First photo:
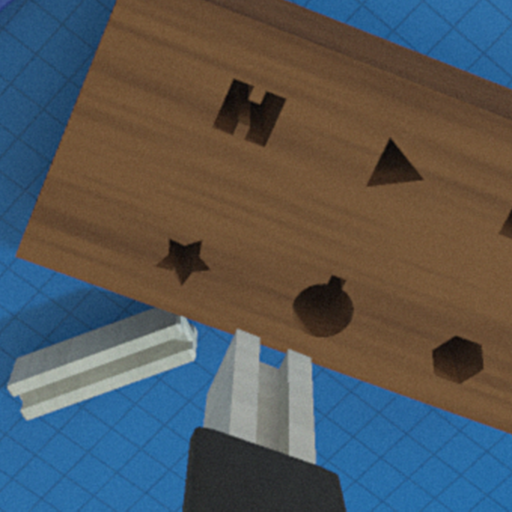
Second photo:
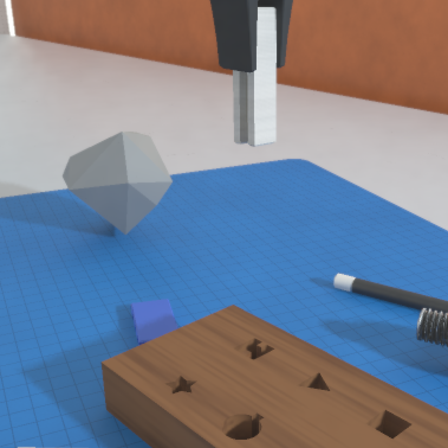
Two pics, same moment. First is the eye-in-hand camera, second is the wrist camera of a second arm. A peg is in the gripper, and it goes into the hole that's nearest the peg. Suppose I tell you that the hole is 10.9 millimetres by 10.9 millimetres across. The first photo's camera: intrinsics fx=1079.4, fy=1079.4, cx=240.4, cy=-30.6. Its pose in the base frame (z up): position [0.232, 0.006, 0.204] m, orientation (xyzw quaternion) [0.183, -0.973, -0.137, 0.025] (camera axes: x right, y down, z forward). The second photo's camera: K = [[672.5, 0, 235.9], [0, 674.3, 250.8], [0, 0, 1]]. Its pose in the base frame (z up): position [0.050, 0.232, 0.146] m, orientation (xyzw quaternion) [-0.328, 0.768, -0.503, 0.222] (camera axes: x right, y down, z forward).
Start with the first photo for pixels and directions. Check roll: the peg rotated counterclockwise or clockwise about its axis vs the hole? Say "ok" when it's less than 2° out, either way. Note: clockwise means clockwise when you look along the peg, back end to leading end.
ok
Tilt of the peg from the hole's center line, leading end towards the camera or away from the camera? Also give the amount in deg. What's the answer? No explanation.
4° away
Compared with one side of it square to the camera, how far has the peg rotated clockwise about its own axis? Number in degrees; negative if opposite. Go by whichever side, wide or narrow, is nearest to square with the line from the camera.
21
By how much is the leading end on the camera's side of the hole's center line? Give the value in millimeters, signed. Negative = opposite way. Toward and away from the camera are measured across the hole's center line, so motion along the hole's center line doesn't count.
0
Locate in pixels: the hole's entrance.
(249, 113)
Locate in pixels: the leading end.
(258, 373)
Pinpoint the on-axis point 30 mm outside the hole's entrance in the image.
(250, 187)
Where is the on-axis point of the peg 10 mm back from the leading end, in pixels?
(256, 424)
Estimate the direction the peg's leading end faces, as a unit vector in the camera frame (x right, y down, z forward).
[0.04, -0.21, 0.98]
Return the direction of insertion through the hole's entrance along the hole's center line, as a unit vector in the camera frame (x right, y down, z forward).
[0.00, -0.28, 0.96]
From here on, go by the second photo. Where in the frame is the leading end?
(255, 143)
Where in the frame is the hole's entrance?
(254, 348)
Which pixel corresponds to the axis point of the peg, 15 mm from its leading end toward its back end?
(254, 95)
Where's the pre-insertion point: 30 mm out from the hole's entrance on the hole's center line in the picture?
(253, 274)
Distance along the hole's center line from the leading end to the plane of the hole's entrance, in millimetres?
77 mm
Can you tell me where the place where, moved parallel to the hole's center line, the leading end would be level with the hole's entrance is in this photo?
(255, 349)
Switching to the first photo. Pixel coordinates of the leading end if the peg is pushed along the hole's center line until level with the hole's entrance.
(253, 115)
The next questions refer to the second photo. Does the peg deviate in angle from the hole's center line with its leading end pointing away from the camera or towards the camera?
Towards
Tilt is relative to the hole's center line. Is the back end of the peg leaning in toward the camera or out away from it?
away
